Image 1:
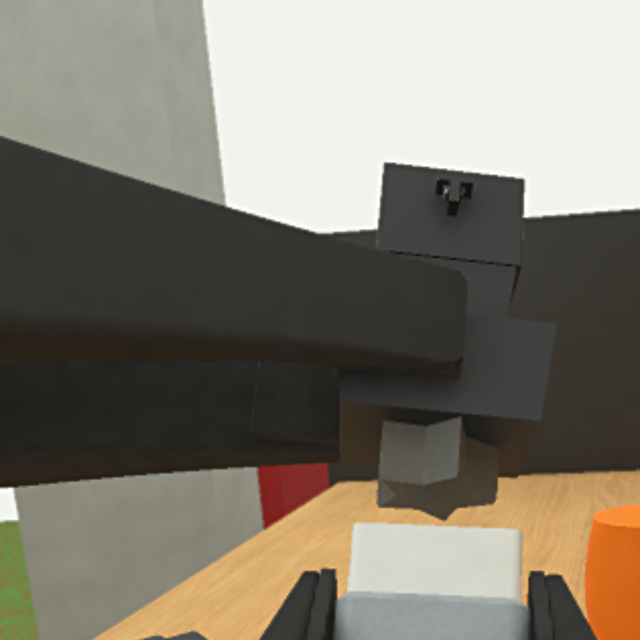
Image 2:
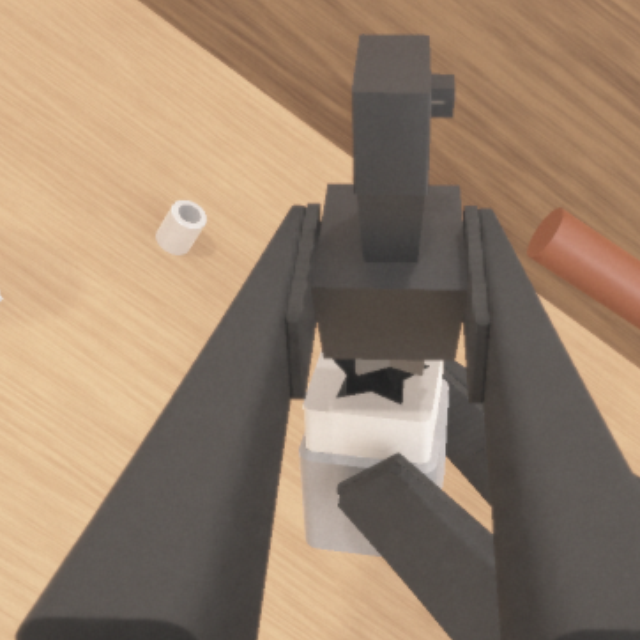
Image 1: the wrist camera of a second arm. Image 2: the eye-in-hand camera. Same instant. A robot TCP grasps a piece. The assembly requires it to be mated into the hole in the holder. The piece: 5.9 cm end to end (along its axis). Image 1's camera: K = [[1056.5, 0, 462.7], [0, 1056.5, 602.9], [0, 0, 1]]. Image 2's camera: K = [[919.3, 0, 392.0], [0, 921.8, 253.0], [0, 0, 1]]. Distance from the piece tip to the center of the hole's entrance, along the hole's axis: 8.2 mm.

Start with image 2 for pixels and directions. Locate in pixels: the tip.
x=390, y=347
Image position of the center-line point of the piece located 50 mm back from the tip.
x=392, y=112
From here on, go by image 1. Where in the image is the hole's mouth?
x=441, y=553
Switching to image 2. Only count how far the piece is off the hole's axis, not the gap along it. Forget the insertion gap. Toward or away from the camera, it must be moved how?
Away from the camera
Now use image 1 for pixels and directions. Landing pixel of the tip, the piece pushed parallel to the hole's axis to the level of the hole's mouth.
x=427, y=546
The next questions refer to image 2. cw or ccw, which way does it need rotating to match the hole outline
cw
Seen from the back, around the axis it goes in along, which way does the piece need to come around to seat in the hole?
Clockwise
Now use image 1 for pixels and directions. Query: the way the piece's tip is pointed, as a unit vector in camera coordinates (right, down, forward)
[-0.05, 0.96, -0.28]
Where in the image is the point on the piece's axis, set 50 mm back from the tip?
x=448, y=235
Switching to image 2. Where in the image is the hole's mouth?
x=376, y=371
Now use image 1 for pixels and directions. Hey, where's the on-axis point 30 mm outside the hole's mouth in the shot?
x=451, y=388
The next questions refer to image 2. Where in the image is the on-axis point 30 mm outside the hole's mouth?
x=375, y=247
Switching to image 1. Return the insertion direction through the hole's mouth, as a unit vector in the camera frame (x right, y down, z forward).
[-0.05, 0.96, -0.29]
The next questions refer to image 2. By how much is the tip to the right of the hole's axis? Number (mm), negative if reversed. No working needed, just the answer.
3
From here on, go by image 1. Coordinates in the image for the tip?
x=430, y=498
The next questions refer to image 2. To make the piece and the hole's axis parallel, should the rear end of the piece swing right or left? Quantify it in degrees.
0°
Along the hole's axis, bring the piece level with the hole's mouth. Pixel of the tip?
x=390, y=379
